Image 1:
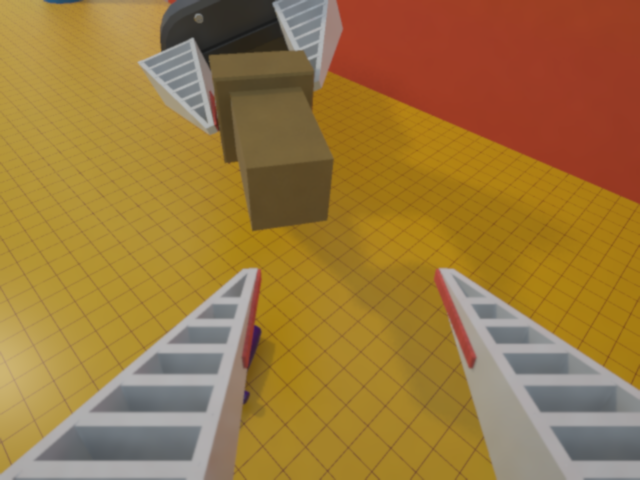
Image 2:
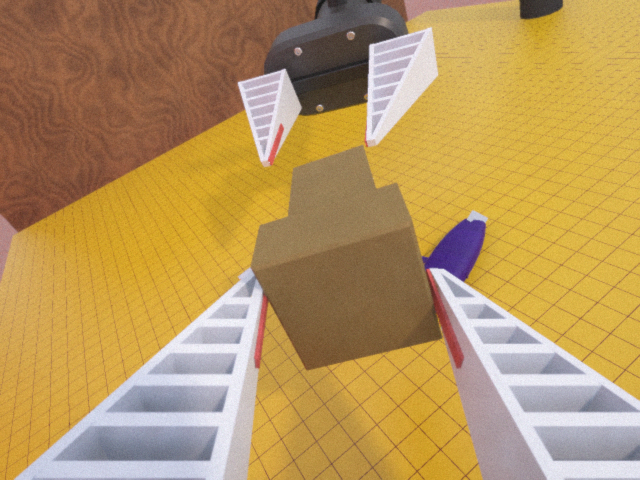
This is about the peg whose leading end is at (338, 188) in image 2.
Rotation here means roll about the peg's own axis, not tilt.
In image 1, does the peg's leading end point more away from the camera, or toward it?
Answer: toward

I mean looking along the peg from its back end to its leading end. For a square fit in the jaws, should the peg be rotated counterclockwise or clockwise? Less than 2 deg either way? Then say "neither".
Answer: clockwise

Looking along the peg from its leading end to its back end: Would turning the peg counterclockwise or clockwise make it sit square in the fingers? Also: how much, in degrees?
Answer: 20 deg counterclockwise

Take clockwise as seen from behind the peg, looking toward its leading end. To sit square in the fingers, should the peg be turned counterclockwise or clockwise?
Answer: clockwise

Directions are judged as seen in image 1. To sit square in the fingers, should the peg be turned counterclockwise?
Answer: yes
